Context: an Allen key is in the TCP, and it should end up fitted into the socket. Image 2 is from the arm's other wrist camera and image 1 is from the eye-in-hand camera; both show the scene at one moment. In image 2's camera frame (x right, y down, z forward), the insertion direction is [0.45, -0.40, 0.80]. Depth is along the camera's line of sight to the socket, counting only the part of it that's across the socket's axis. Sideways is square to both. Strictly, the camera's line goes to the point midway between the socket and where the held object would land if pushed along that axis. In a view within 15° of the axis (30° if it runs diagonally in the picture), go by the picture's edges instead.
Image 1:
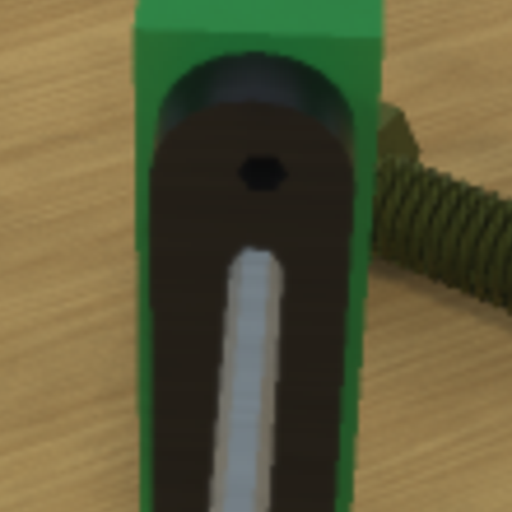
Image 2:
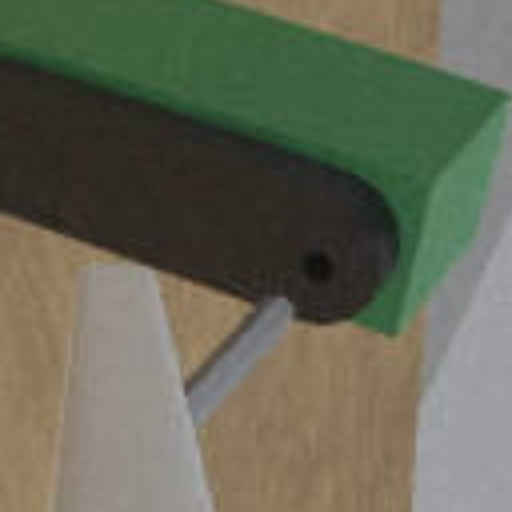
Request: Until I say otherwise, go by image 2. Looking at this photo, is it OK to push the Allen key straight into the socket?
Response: Yes. It's lined up and straight, so push it straight in.
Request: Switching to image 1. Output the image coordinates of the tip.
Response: (256, 265)
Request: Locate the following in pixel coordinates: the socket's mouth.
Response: (262, 173)
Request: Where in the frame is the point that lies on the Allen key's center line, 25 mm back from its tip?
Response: (240, 496)
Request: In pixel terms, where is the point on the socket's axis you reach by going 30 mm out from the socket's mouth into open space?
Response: (245, 429)
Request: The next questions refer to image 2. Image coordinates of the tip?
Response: (279, 309)
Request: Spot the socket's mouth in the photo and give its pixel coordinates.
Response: (317, 266)
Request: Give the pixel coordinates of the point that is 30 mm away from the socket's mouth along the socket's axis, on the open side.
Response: (210, 382)
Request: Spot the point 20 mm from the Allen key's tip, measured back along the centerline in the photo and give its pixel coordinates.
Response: (204, 390)
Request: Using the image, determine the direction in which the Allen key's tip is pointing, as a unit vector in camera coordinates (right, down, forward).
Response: [0.44, -0.40, 0.80]
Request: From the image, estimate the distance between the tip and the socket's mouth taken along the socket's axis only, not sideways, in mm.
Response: 11.8 mm
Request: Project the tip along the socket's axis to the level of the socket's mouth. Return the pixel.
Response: (318, 266)
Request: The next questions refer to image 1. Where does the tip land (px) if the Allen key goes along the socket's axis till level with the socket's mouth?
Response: (262, 172)
